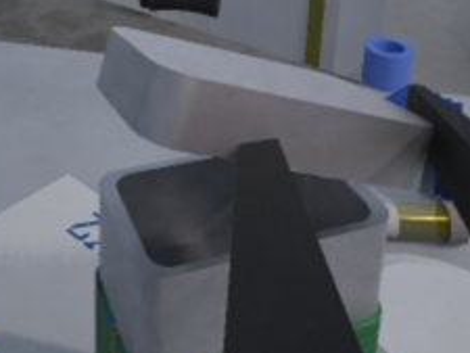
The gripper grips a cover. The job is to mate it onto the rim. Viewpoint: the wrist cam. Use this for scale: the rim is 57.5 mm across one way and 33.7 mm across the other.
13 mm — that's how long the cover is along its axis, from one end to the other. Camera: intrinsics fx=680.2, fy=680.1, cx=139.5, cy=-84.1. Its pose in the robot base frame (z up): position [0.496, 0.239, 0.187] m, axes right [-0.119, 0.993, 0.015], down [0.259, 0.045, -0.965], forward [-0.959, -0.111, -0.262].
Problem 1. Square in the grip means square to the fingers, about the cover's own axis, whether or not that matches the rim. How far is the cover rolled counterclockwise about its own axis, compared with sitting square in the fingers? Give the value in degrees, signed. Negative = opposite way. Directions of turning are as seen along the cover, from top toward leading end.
+19

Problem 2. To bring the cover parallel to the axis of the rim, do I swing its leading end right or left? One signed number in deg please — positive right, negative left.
+12

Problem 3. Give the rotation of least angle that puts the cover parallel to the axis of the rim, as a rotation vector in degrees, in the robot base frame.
[13, 18, 0]

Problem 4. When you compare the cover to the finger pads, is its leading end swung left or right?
Left

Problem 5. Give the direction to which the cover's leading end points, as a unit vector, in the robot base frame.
[0.31, -0.22, -0.93]

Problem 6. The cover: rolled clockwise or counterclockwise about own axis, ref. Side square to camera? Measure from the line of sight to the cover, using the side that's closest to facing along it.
Counterclockwise

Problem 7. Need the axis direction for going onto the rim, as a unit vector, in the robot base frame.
[0.00, 0.00, -1.00]

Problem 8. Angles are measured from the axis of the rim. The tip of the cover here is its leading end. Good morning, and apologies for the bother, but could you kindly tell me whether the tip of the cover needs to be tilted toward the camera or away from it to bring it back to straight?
Away

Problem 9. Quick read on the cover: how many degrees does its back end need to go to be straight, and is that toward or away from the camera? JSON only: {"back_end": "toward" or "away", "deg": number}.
{"back_end": "toward", "deg": 19}

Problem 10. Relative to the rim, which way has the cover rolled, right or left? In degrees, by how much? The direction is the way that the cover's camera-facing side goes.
Left, 2 degrees

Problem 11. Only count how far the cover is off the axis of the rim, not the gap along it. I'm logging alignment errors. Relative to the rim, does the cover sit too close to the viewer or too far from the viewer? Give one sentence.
It sits too close to the viewer.

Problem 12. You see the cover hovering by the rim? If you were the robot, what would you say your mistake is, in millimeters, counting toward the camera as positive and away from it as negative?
+2.8 mm

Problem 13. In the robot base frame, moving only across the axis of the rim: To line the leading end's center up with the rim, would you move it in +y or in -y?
-y
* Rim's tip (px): (240, 196)
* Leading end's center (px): (251, 134)
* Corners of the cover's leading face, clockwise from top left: (88, 78), (322, 126), (435, 196), (143, 145)
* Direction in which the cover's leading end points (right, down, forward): [-0.27, 0.96, -0.03]
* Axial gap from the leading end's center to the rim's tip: 17.5 mm
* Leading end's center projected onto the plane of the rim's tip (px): (246, 205)
